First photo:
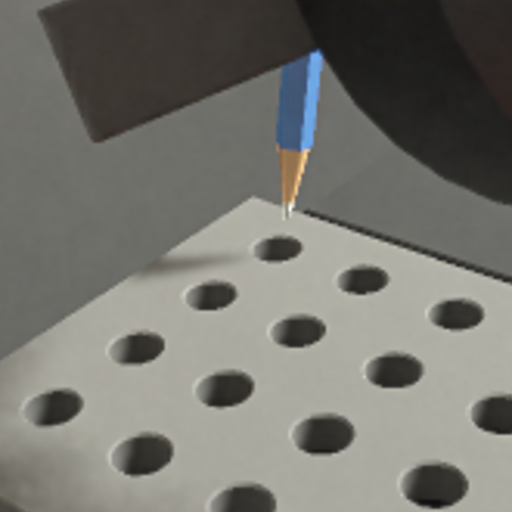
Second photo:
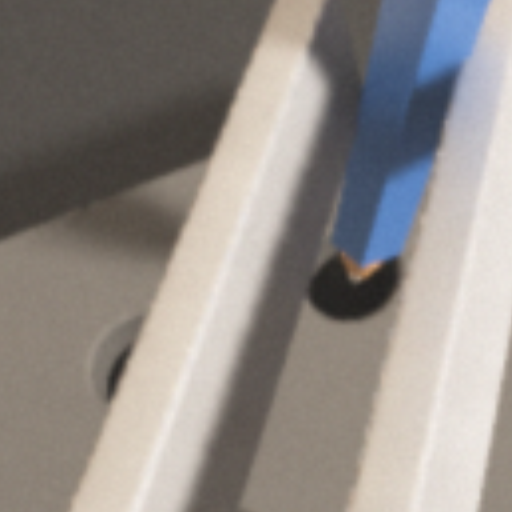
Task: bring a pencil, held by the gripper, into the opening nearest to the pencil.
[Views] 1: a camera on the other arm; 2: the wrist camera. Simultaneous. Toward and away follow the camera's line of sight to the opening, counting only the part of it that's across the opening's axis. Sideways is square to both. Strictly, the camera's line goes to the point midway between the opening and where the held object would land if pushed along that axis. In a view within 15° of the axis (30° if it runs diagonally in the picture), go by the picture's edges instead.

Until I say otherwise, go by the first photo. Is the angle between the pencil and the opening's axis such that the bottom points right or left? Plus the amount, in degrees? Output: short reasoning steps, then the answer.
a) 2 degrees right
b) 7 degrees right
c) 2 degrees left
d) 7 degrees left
Bottom at [286, 219]
30 mm back along its center line: [300, 73]
If it were straight, that would be at [280, 76]
The difference has a component of 20.7 px right
At about 5.49 px/mm, that's 20.7 / 5.49 = 3.8 mm
Its top leans asin(3.8 / 30) = 7° that way, so its bottom points left
Answer: d

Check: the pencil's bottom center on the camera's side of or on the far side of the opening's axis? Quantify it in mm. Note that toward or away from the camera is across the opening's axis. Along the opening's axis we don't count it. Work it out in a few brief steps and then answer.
The first photo: bottom at [286, 219], opening at [276, 248]
The second photo: bottom at [355, 277], opening at [349, 272]
Let g be the gap along the axis, d the offset away from the first photo's camera, and s the offset to the right in the first photo
s ≈ 2.3 mm
In the first photo it looks 5.4 mm out along the axis: 0.86 g + 0.52 d = 5.4
In the second photo it looks 0.4 mm across the axis (right is positive): 0.68 d + 0.73 s = 0.4
Solving: g = 7.4 mm, d = -1.9 mm
Answer: camera's side, 1.9 mm

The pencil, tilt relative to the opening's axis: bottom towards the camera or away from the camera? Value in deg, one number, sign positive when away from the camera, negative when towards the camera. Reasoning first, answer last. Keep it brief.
If it were straight, the pencil would be seen about 60° from end-on
It's seen about 63° from end-on
Its top leans 63 - 60 = 3° away from the camera, so its bottom points towards the camera
Answer: -3
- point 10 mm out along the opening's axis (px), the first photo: [273, 204]
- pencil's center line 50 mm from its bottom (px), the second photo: [410, 84]
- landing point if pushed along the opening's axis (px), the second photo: [360, 298]
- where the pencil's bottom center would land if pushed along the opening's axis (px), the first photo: [287, 252]

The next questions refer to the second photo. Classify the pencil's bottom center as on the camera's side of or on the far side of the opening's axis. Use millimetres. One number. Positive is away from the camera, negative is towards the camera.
-2.9
